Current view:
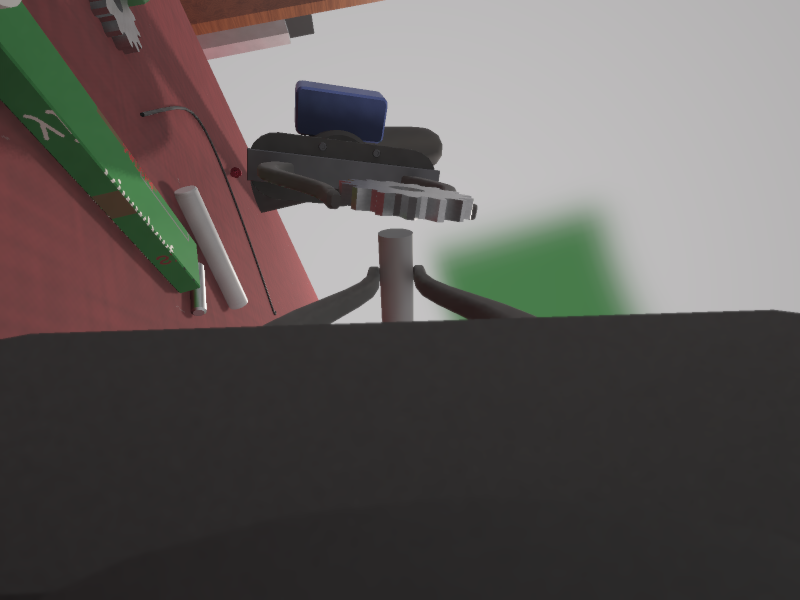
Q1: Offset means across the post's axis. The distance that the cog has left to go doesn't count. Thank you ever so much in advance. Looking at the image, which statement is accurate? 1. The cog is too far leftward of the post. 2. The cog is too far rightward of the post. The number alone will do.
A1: 2

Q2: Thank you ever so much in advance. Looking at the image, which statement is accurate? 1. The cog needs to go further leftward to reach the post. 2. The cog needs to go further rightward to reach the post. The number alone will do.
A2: 1

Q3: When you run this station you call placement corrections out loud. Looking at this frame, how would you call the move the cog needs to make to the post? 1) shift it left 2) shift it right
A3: 1

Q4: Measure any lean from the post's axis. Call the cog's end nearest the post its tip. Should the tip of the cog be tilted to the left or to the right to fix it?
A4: The tip should be tilted to the right.

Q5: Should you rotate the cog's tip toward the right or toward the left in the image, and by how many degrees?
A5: Toward the right, 8°

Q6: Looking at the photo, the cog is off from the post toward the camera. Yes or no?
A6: No

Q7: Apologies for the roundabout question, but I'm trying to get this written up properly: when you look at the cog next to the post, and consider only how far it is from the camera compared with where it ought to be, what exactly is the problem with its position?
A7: It's too far from the camera

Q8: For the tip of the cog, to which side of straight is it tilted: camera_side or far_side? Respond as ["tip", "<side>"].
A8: ["tip", "camera_side"]

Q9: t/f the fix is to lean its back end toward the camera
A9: true
